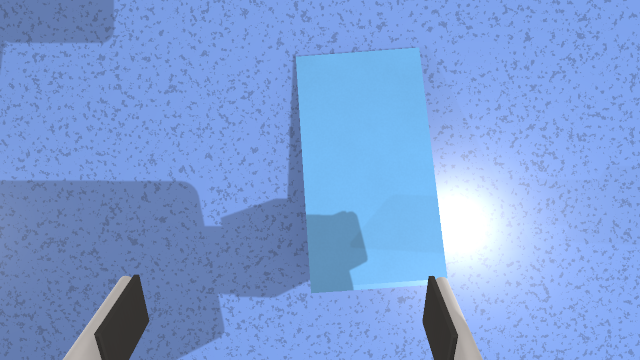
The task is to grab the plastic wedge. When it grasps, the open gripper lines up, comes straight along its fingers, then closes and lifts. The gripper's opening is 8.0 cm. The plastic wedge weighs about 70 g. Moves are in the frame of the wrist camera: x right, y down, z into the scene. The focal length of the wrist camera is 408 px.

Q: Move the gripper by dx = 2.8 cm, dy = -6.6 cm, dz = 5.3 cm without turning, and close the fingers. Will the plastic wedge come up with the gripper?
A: Yes

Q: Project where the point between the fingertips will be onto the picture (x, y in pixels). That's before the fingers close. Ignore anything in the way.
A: (363, 102)

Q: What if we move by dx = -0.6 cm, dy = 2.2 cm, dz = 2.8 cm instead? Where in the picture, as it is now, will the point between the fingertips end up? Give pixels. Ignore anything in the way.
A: (274, 336)

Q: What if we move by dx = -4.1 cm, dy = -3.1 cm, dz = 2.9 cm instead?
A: (175, 186)

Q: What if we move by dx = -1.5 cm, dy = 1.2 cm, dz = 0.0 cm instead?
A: (234, 339)

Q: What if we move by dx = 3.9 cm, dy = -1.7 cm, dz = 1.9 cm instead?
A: (408, 230)
